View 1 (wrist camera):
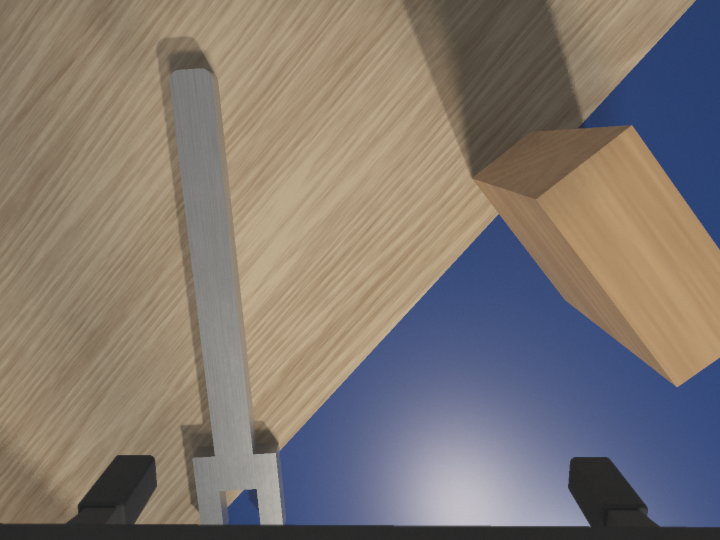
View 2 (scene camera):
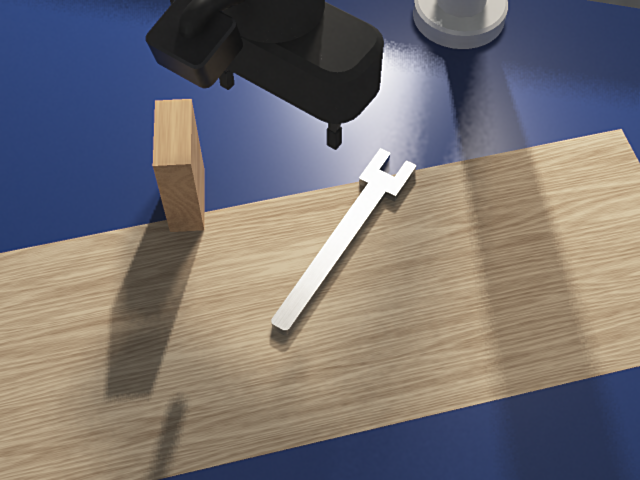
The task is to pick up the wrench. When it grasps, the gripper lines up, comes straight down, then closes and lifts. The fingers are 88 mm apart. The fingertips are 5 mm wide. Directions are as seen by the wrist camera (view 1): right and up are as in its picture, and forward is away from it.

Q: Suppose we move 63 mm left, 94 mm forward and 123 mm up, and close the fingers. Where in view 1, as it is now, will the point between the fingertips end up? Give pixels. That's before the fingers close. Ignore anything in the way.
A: (188, 52)

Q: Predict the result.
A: The fingers miss it, and close on air.

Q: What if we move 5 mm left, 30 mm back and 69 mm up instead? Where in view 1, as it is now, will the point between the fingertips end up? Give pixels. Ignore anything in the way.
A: (333, 115)

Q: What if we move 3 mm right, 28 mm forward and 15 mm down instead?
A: (372, 495)
